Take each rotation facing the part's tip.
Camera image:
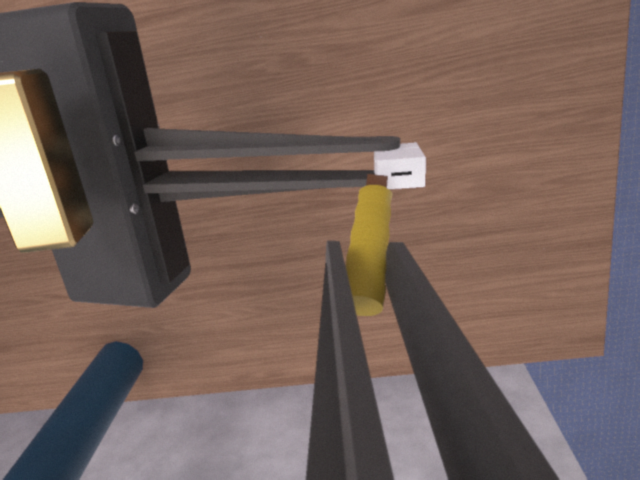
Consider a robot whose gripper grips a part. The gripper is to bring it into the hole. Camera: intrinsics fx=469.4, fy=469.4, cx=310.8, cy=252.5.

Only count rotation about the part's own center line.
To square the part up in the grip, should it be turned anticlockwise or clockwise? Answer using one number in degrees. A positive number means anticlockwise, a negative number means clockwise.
1
